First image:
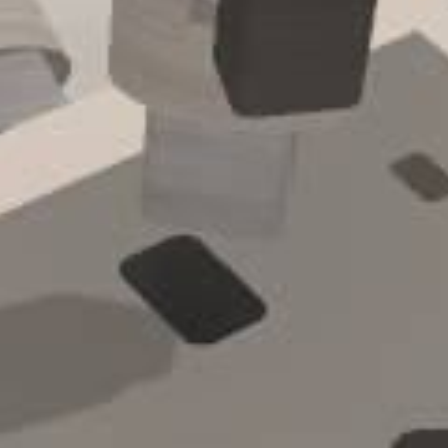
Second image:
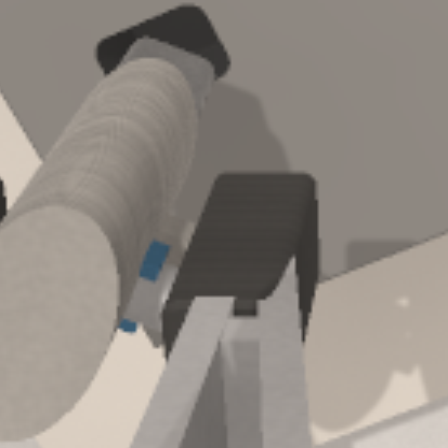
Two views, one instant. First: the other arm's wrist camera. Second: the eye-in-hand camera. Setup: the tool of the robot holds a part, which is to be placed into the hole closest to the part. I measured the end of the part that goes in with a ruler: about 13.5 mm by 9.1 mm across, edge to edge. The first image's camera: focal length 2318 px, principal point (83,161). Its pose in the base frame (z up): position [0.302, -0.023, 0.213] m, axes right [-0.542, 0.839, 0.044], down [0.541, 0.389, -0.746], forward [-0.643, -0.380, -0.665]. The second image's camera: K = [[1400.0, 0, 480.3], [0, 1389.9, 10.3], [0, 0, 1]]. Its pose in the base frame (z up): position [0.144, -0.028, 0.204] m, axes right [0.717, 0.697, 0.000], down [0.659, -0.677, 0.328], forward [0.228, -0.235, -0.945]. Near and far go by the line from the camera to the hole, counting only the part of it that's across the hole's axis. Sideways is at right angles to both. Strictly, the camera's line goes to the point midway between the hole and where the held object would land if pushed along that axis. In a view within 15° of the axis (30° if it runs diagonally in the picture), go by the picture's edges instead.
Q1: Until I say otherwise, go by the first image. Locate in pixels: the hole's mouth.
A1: (192,288)
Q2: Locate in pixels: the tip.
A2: (215,201)
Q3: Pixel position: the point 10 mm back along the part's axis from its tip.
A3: (224,119)
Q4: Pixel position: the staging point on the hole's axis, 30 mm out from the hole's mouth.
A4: (217,48)
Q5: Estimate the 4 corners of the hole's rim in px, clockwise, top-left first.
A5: (109,265), (188,228), (275,313), (196,352)
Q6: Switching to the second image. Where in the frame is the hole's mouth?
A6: (162,58)
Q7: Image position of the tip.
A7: (158,100)
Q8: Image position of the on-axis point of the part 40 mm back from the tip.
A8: (46,299)
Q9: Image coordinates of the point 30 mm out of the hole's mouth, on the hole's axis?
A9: (94,172)
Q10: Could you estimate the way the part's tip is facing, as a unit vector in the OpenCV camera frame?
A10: [0.00, -0.33, 0.94]
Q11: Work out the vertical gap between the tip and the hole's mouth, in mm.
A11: 14 mm
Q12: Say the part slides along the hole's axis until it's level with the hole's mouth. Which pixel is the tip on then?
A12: (185,53)
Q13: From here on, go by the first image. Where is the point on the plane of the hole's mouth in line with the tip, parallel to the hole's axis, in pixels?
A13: (203,306)
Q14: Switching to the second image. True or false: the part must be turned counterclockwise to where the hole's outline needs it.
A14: False
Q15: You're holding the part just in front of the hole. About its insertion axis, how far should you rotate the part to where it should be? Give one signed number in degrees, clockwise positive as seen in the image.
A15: +43°
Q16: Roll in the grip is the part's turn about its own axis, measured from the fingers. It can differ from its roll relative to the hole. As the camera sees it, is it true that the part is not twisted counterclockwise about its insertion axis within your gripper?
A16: Yes
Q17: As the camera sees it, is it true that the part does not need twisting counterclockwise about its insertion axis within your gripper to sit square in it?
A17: No
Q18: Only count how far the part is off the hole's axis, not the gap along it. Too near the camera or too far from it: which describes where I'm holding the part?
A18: Too near the camera.
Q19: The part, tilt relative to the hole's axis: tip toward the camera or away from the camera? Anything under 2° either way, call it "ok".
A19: ok
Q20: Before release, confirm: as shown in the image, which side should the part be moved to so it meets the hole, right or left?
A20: Left
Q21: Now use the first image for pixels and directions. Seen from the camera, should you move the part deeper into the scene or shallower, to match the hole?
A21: Deeper
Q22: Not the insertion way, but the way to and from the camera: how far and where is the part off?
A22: 2 mm too close to the camera
